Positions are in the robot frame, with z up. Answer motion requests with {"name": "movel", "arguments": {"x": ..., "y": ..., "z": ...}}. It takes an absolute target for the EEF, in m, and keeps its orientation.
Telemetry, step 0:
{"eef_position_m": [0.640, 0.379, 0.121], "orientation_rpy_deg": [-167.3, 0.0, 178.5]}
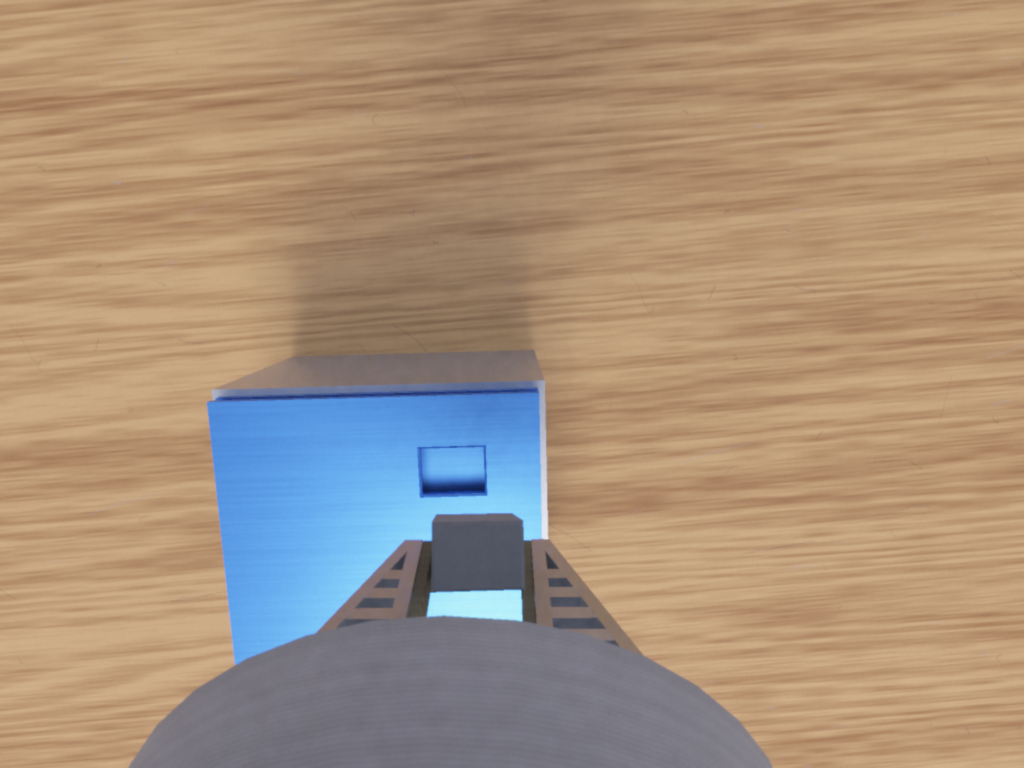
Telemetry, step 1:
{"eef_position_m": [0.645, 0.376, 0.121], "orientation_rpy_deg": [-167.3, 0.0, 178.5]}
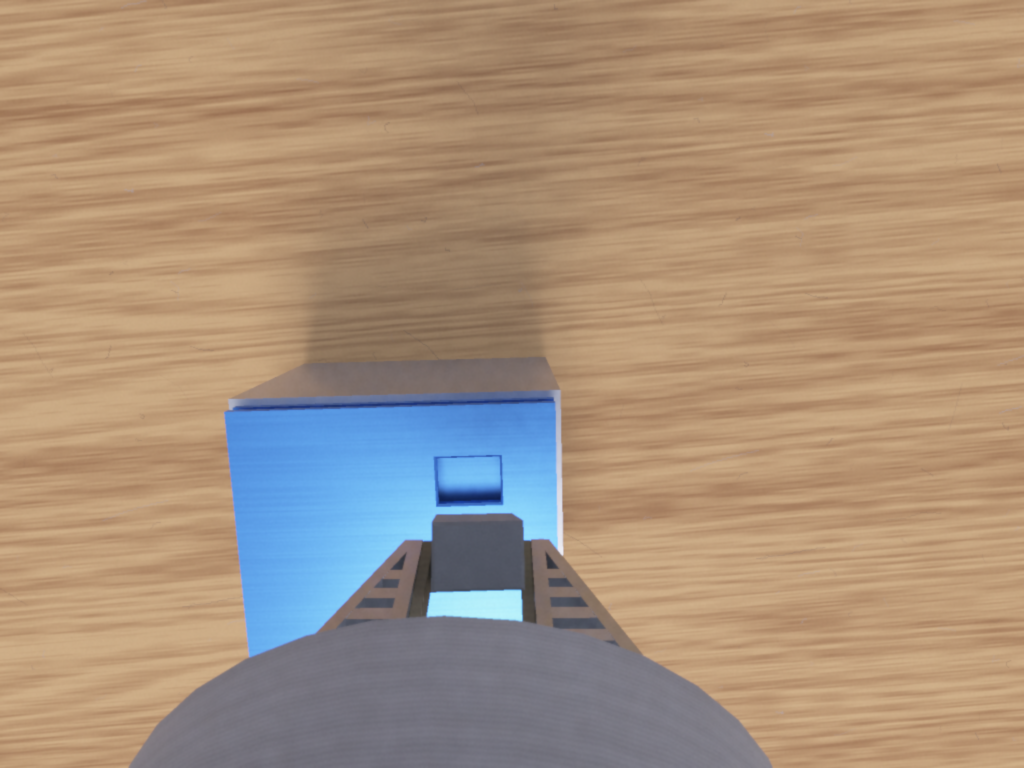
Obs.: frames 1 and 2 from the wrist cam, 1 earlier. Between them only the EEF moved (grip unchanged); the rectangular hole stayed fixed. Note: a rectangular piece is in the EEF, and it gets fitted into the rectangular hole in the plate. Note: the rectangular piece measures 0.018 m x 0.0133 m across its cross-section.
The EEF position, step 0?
[0.640, 0.379, 0.121]

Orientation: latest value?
[-167.3, 0.0, 178.5]
